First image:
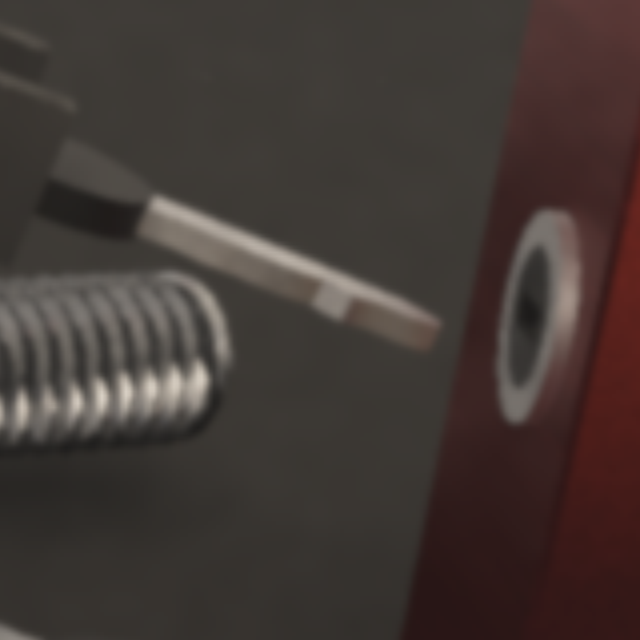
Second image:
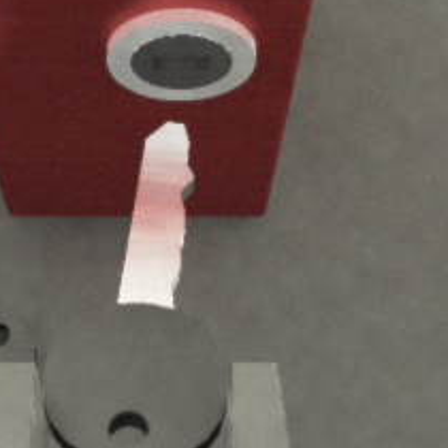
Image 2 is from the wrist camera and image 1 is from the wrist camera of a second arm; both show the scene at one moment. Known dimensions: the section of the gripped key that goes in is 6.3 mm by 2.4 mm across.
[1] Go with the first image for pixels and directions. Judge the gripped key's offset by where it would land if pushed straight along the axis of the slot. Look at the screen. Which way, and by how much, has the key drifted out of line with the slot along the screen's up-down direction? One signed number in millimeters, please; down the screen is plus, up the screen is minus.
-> +2.6 mm

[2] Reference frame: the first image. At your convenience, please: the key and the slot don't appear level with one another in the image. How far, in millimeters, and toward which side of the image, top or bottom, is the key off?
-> Toward the bottom, 2.6 mm

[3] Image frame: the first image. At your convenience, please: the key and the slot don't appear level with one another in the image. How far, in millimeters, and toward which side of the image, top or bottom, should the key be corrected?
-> Toward the top, 2.6 mm

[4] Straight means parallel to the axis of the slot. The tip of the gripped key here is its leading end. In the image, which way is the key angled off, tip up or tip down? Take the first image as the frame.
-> Tip down

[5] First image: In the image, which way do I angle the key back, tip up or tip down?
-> Tip up

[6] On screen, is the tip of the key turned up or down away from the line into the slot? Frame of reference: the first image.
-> down

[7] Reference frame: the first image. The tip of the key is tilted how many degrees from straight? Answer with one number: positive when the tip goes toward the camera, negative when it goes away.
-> +3.1°

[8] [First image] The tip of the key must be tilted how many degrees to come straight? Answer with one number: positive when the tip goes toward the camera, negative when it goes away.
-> -3.1°

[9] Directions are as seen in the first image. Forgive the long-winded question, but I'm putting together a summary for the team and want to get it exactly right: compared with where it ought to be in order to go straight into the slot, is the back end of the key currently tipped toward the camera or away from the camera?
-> Away

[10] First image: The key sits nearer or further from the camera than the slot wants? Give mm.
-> Further, 1.4 mm.

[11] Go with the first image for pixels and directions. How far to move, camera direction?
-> 1.4 mm toward the camera.

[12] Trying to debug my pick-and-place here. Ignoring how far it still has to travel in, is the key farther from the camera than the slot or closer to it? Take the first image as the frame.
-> Farther
